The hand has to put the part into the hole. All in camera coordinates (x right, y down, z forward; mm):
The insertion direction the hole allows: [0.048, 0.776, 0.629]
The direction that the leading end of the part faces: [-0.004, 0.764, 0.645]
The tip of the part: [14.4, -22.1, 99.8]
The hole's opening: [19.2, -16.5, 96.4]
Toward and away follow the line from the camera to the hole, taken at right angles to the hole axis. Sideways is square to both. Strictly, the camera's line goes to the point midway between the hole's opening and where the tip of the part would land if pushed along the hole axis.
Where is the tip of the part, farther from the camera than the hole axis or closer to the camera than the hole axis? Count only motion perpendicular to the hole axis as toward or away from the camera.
Farther
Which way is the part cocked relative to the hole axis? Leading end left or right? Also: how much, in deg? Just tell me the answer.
3° left
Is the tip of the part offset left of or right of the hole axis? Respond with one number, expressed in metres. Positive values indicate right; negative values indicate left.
-0.0057
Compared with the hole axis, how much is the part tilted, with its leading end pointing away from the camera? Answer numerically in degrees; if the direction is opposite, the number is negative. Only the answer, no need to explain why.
1
